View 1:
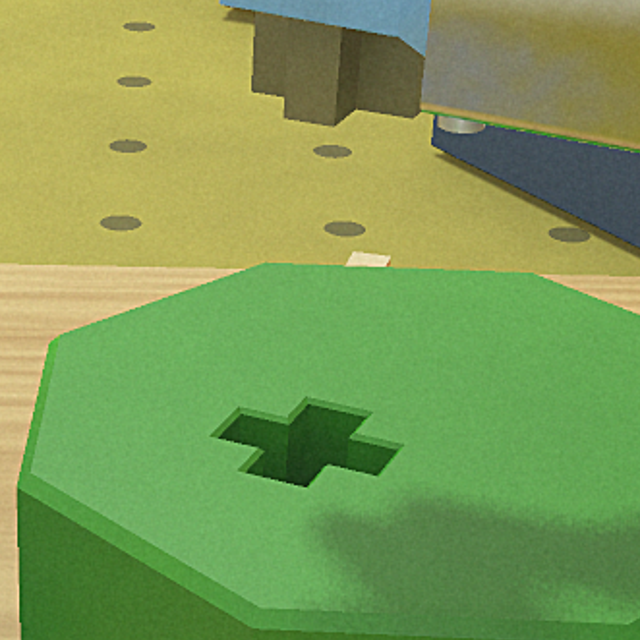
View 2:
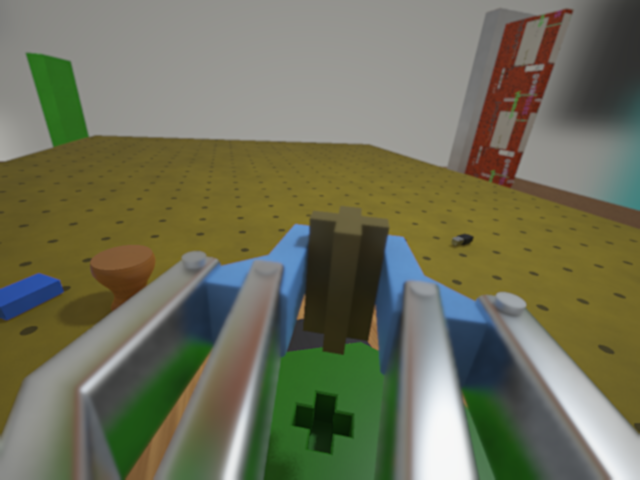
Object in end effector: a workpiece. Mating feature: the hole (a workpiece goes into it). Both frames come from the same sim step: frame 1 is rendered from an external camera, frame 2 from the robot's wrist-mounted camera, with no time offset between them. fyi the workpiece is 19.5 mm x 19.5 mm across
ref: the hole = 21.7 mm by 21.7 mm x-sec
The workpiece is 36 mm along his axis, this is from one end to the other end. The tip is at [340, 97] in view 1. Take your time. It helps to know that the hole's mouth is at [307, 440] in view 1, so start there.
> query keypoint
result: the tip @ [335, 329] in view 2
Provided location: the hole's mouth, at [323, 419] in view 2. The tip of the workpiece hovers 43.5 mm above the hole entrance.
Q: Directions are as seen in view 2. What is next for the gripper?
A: It's lined up and straight, so push it straight in.
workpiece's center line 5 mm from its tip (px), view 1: [343, 53]
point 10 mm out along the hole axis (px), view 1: [312, 368]
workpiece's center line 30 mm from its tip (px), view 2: [346, 240]
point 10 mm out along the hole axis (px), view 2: [325, 401]
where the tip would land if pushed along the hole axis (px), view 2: [324, 421]
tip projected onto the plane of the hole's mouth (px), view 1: [313, 439]

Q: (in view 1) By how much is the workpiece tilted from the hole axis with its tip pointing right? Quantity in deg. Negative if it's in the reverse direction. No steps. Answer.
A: 0
